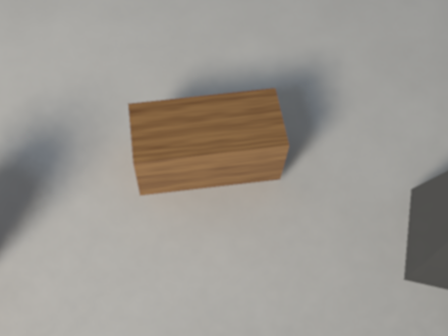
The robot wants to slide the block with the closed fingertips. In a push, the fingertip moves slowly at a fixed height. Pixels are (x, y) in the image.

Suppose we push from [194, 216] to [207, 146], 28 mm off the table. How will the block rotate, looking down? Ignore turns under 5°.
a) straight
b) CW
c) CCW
a

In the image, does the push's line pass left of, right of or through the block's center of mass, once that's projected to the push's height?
Through it

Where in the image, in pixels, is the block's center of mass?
[206, 142]
